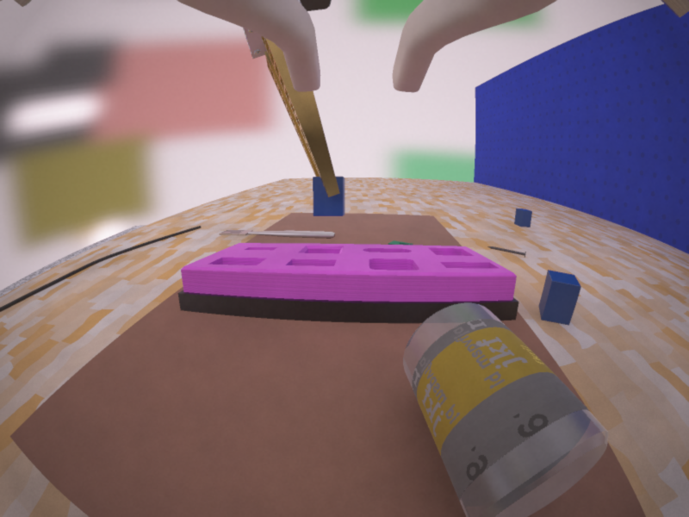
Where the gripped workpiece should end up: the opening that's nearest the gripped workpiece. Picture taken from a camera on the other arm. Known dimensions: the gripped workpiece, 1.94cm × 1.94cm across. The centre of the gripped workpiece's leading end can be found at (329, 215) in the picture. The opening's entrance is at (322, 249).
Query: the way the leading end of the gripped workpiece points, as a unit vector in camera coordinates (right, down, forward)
[0.00, 0.98, 0.21]
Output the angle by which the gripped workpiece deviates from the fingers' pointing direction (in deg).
19°
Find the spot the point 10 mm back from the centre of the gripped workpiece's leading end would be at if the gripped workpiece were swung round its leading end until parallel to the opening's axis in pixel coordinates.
(329, 200)
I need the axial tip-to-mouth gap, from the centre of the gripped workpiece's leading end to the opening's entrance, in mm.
25.4 mm
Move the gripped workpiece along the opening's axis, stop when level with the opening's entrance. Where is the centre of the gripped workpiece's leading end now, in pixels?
(330, 252)
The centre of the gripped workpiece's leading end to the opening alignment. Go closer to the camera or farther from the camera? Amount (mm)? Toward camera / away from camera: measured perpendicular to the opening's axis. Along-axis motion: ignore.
Hard to tell from this view: probably between 4.0 mm farther and 21.0 mm farther. I'd look again from closer, or from another side.
